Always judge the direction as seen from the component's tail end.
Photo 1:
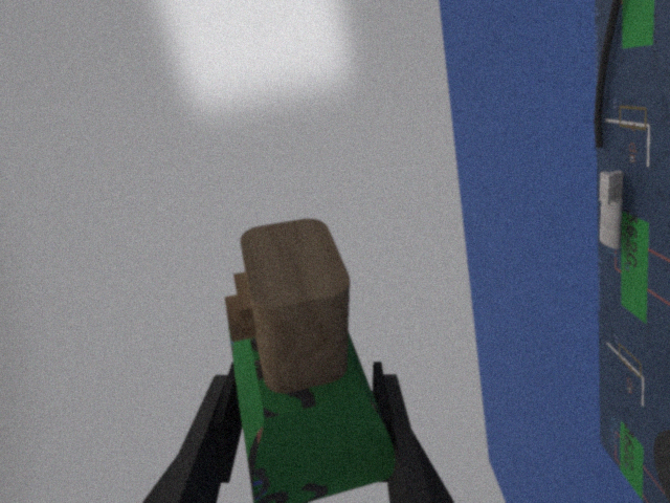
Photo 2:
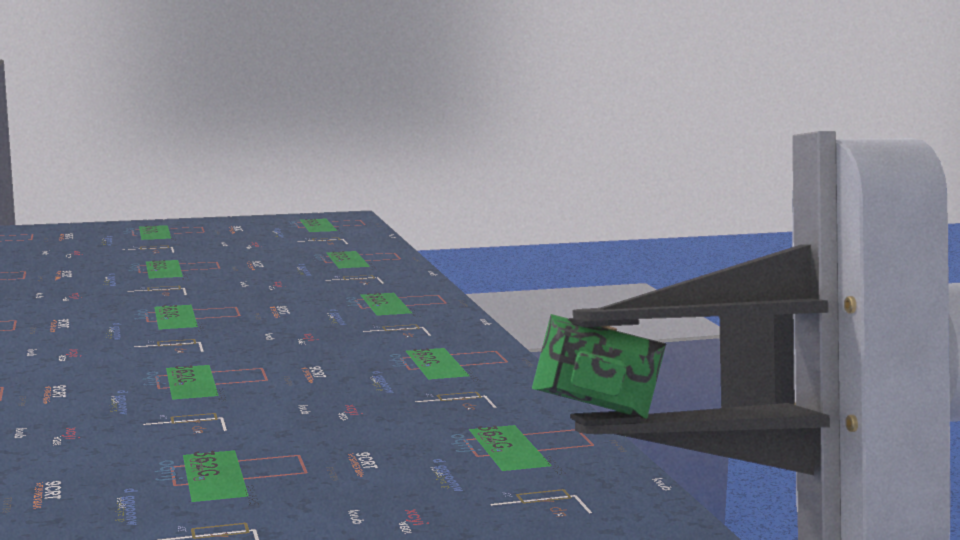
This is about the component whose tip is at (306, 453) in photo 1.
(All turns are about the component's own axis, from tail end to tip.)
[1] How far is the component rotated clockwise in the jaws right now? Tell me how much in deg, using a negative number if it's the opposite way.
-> -15

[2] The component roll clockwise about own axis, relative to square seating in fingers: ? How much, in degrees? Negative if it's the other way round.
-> -15

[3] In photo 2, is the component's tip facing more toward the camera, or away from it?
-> Toward
